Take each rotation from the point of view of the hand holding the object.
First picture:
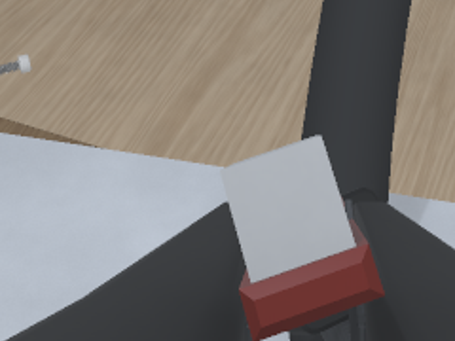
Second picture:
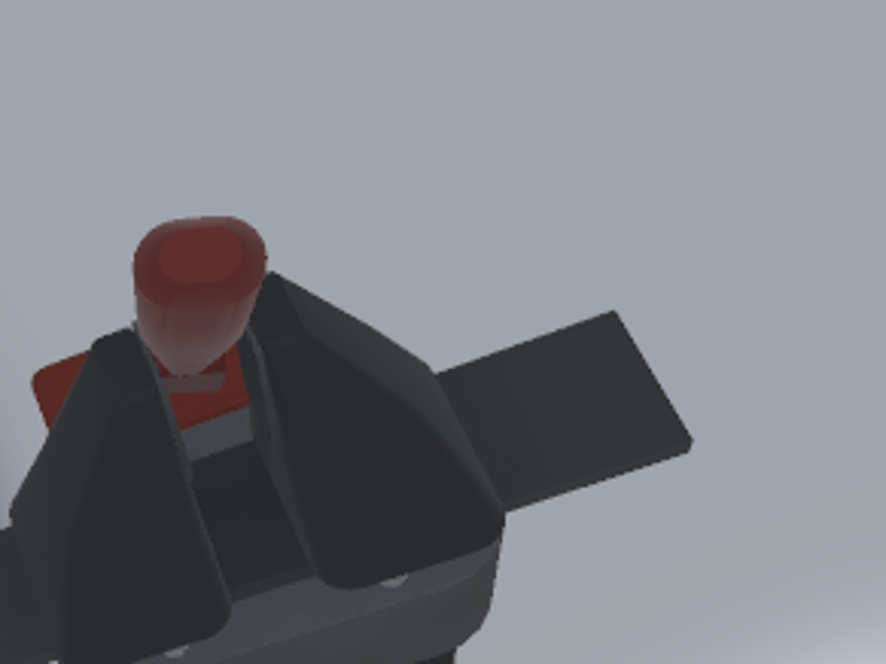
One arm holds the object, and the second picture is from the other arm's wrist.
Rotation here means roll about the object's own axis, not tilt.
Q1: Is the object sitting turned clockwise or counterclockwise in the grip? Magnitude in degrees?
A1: 18° counterclockwise
